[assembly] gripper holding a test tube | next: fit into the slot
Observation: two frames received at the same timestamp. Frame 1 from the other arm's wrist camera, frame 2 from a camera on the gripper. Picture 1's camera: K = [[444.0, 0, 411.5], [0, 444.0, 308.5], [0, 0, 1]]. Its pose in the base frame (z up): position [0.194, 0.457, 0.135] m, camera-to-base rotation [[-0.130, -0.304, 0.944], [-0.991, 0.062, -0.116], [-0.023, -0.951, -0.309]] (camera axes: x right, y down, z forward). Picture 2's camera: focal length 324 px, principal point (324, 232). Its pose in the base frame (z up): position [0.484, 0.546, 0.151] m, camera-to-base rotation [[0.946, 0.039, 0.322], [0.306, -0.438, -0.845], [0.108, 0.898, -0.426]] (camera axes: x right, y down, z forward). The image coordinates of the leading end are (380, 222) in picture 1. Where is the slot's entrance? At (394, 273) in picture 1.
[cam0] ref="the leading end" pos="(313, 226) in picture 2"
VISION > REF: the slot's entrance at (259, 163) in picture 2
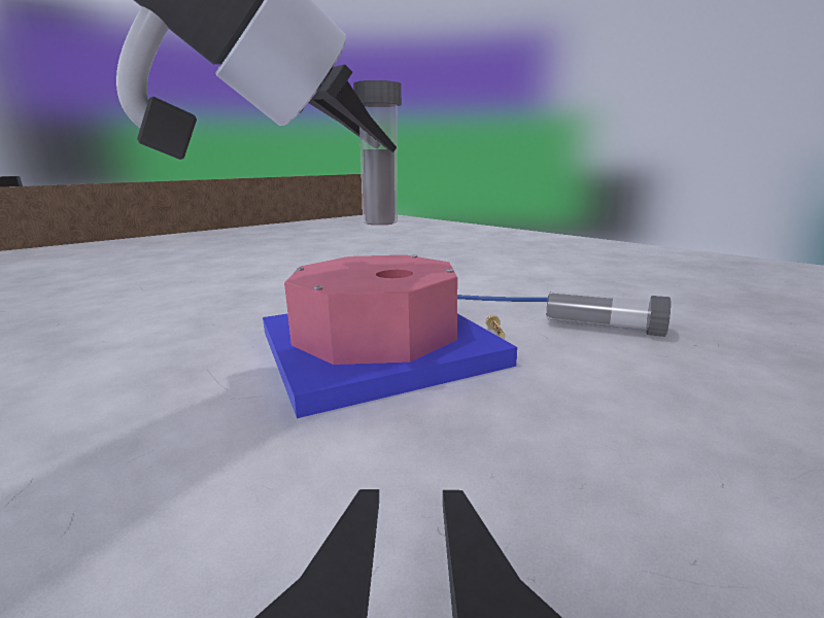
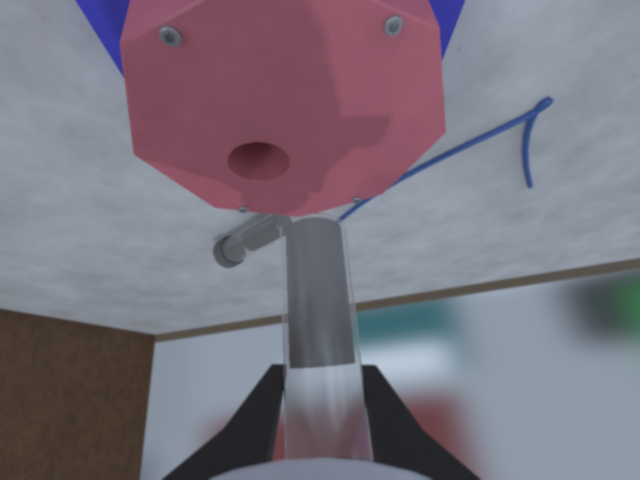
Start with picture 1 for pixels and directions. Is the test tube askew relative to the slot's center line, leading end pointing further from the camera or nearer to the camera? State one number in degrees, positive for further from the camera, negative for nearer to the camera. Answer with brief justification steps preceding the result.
If it were straight, the test tube would be seen about 83° from end-on
It's seen about 82° from end-on
Its rear end leans 83 - 82 = 1° nearer to the camera, so its leading end points further from the camera
Answer: 1
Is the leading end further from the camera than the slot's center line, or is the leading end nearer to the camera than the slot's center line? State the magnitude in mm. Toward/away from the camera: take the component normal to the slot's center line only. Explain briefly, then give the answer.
Picture 1: leading end at (380, 222), slot at (394, 273)
Picture 2: leading end at (313, 226), slot at (259, 163)
Let g be the gap along the axis, d the offset away from picture 1's camera, and s the offset to the right in picture 1
s ≈ -8.8 mm
In picture 1 it looks 37.2 mm out along the axis: 0.97 g + 0.23 d = 37.2
In picture 2 it looks 19.9 mm across the axis (right is positive): 0.98 d - 0.22 s = 19.9
Solving: g = 34.0 mm, d = 18.3 mm
Answer: further, 18.3 mm
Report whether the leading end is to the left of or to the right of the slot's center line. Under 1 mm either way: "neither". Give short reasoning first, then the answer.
Leading end at (380, 222), slot at (394, 273)
Gap along the axis ≈ 33.9 mm
Pushed straight in, it lands at (382, 268)
Its miss has a component of 12.0 px to the left
Scale that way ≈ 1.37 px/mm
Offset = 12.0 / 1.37 = 8.8 mm
Answer: left
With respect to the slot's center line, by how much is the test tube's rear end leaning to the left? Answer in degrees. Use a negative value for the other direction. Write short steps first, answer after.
Leading end at (380, 222)
50 mm back along its center line: (378, 149)
If it were straight, that would be at (376, 149)
The difference has a component of 1.8 px to the right
At about 1.45 px/mm, that's 1.8 / 1.45 = 1.2 mm
Its rear end leans asin(1.2 / 50) = 1° that way, so its leading end points to the left
Answer: -1
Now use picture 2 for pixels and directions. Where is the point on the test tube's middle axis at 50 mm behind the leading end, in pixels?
(322, 365)
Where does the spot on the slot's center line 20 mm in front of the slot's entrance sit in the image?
(260, 202)
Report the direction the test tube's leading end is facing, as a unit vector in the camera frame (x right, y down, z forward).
[-0.08, -0.91, 0.41]
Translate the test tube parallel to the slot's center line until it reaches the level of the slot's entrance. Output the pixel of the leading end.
(305, 157)
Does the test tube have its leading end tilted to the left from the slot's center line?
no
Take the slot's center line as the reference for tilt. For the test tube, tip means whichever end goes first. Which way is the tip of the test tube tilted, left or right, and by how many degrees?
Right, 2 degrees
